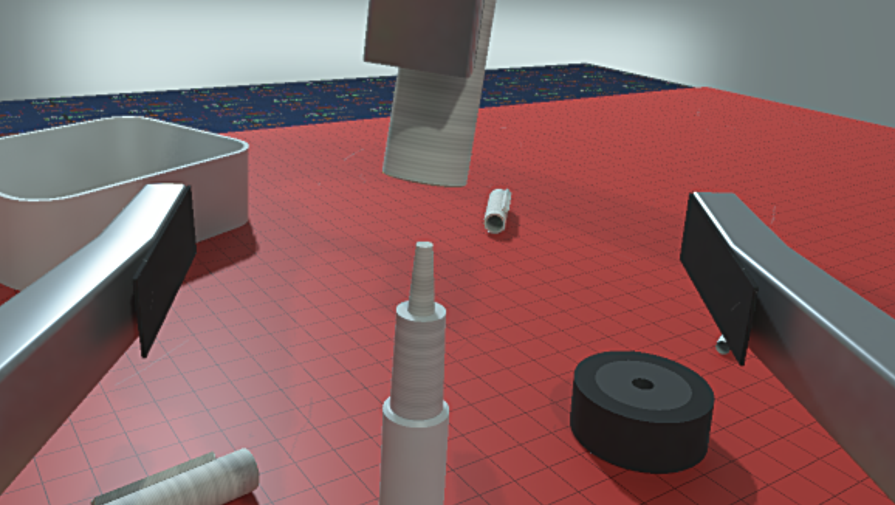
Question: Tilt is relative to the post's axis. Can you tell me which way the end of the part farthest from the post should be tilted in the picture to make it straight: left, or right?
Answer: Left
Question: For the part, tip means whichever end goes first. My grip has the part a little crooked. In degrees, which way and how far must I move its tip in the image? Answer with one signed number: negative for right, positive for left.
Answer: -6°
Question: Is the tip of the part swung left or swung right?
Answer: It's swung left.
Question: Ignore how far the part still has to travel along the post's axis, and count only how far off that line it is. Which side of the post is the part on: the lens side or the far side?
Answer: the lens side
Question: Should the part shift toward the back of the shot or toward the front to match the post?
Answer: Toward the back
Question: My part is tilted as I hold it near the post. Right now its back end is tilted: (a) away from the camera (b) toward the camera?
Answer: a
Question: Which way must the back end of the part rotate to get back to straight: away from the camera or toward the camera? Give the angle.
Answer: Toward the camera, 10°
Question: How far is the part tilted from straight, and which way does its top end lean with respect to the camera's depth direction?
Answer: 10 degrees, top end away from the camera
